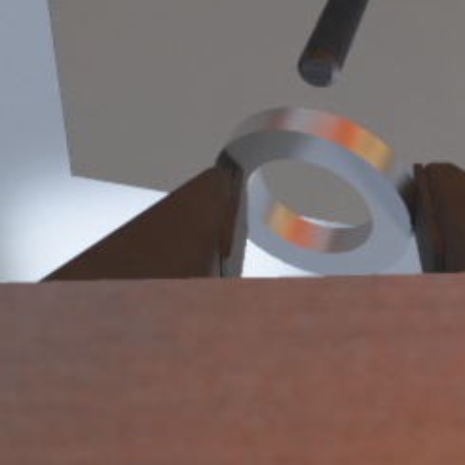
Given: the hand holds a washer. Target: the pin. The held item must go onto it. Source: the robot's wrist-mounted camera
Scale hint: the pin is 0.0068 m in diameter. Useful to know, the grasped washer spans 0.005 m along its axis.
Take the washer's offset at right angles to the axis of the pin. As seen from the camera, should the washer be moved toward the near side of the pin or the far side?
near
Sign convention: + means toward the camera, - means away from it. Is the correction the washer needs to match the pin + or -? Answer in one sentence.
The correction is +.
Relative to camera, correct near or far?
Near
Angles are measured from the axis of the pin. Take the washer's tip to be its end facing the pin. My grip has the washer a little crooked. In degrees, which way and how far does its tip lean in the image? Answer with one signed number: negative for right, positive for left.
-3°
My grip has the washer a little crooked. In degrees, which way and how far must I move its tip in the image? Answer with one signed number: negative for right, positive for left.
3°
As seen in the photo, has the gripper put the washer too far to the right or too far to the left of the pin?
It has put it too far to the right.
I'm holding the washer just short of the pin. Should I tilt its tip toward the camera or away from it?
Away from the camera.
